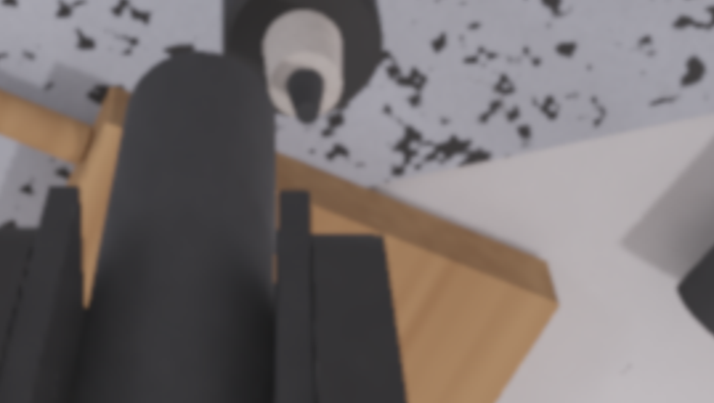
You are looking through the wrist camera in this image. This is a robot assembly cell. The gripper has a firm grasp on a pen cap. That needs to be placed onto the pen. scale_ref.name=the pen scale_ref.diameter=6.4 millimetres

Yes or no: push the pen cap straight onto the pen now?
No. Tilt the pen cap's rear end 3.5° away from the camera, pivoting on its leading end. Shift the pen cap 8.2 mm right. Then slide it straight on.
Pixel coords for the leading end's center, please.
[201, 121]
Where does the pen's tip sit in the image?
[307, 113]
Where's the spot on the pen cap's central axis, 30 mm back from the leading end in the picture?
[181, 310]
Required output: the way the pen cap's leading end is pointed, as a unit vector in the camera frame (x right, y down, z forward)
[0.02, -0.52, 0.85]
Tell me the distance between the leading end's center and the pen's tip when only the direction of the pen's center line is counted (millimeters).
0.5 mm
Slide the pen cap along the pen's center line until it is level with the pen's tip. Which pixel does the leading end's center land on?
[201, 118]
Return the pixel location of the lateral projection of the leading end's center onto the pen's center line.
[307, 116]
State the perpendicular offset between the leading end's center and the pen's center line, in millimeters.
8.2 mm
